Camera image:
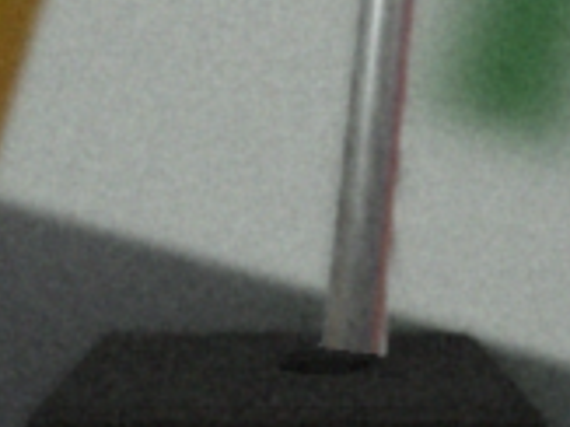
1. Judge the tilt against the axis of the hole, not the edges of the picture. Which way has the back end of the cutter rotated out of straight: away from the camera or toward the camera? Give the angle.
Away from the camera, 11°

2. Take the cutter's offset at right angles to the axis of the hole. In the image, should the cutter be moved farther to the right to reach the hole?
No

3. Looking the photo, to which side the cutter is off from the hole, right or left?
Right

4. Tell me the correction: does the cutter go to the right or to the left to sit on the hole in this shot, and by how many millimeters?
To the left, 2 millimeters

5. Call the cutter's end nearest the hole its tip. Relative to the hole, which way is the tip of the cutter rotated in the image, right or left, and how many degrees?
Left, 7 degrees

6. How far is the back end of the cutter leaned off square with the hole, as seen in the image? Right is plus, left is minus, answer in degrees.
7°

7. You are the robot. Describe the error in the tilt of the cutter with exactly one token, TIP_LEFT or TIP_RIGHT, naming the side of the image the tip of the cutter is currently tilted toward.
TIP_LEFT
